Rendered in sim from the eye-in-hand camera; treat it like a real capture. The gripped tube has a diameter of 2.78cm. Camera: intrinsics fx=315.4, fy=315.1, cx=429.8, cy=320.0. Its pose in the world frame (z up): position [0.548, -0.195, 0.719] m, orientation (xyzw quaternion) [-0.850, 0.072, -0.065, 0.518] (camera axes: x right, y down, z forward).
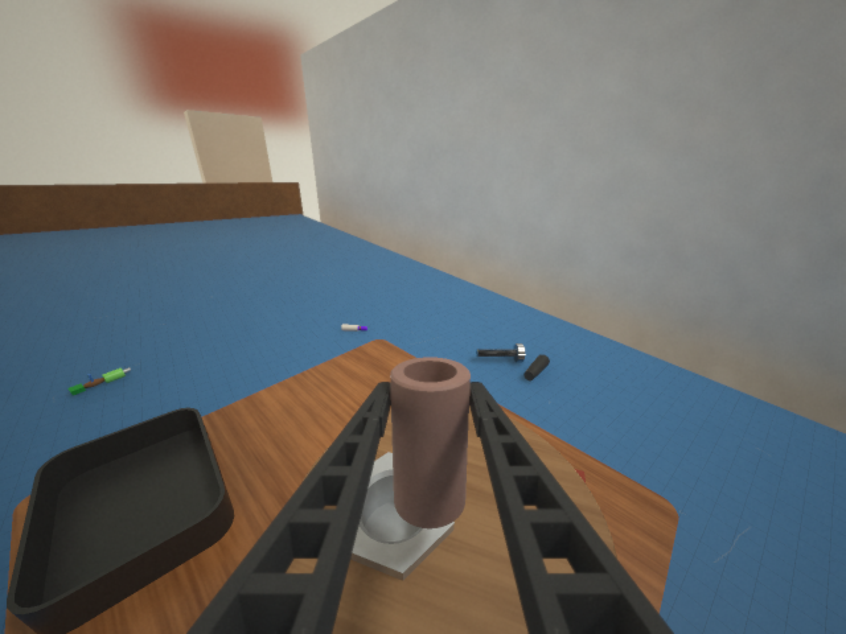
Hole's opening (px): (394, 502)
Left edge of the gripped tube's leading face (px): (394, 498)
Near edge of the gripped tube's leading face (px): (431, 528)
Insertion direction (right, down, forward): [-0.04, 0.89, 0.46]
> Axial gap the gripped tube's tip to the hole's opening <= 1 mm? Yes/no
No
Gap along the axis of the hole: 26 mm
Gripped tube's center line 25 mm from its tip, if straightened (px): (432, 452)
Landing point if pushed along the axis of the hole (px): (427, 536)
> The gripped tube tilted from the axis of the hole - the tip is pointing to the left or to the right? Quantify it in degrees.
1 deg right
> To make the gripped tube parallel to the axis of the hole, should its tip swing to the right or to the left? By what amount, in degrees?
1 deg left
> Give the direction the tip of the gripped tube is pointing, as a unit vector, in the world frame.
[-0.01, -0.22, -0.97]
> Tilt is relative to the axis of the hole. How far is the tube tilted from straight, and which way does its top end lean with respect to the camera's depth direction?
13 degrees, top end away from the camera
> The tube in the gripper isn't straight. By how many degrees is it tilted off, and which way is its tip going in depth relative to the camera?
13°, tip toward the camera
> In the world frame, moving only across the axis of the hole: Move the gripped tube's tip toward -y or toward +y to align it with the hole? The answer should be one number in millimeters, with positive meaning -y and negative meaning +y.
-17
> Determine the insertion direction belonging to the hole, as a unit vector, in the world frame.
[0.00, 0.00, -1.00]
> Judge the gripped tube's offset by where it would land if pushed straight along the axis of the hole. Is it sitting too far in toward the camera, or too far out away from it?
Too far in toward the camera
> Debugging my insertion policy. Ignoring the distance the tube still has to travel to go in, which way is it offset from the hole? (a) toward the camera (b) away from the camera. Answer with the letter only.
a
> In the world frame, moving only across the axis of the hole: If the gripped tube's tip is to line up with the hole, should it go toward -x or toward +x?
-x
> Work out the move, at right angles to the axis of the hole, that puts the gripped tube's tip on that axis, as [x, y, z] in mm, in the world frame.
[-12.6, 17.3, 0.0]
